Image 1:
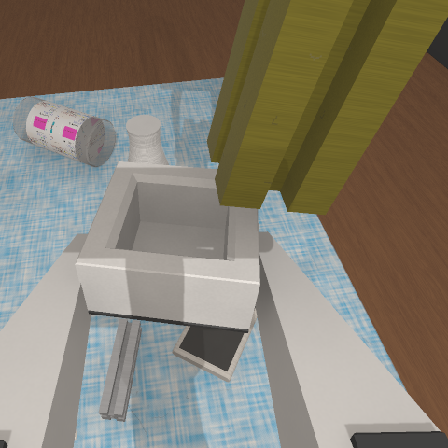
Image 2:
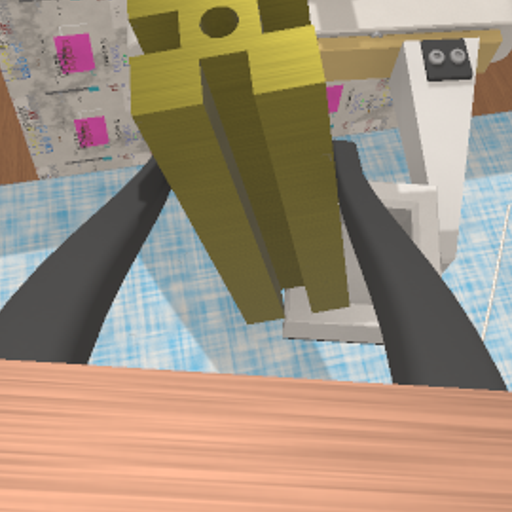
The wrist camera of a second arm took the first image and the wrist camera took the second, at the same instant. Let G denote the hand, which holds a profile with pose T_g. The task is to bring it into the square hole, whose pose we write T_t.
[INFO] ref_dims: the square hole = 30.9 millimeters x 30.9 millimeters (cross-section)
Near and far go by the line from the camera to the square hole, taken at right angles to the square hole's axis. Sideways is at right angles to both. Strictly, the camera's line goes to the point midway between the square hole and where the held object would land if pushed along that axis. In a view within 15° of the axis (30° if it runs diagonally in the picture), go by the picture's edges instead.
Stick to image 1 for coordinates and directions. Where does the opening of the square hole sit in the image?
(177, 211)
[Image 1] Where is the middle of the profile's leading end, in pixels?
(261, 175)
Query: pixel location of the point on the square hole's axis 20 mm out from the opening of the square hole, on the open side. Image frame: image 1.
(177, 154)
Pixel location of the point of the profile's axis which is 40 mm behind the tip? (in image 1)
(320, 35)
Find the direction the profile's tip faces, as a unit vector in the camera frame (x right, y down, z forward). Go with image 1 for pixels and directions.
[-0.16, 0.70, 0.70]
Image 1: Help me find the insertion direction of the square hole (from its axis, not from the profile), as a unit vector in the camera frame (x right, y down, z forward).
[0.00, 0.73, 0.68]
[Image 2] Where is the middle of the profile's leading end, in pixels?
(291, 266)
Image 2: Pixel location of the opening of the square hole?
(366, 249)
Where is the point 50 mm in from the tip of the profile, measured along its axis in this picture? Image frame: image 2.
(271, 198)
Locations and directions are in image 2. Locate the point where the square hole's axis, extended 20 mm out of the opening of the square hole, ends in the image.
(376, 226)
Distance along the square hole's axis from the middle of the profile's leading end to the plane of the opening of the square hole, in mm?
8.6 mm
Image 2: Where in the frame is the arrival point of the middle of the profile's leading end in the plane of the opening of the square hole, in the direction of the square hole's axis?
(289, 274)
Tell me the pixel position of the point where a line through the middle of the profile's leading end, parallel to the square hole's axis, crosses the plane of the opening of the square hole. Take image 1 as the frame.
(257, 197)
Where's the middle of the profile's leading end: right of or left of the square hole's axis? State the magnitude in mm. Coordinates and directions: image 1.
Right, 23.7 mm
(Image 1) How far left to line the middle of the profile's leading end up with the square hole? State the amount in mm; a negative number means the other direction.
+23.7
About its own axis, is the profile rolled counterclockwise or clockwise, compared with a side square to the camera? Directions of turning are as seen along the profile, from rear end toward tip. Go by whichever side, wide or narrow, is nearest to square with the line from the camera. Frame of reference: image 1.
Counterclockwise
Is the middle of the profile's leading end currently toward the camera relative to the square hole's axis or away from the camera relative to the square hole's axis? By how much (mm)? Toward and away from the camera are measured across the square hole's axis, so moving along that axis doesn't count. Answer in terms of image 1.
Away, 10.2 mm
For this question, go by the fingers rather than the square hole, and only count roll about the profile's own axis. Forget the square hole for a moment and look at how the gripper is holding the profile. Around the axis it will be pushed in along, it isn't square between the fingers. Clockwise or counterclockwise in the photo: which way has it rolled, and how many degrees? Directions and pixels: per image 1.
counterclockwise, 11 degrees
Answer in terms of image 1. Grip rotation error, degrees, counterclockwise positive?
+11°
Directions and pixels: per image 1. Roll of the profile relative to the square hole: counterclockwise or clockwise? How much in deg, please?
Counterclockwise, 11°
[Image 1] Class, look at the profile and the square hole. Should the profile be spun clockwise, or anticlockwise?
clockwise
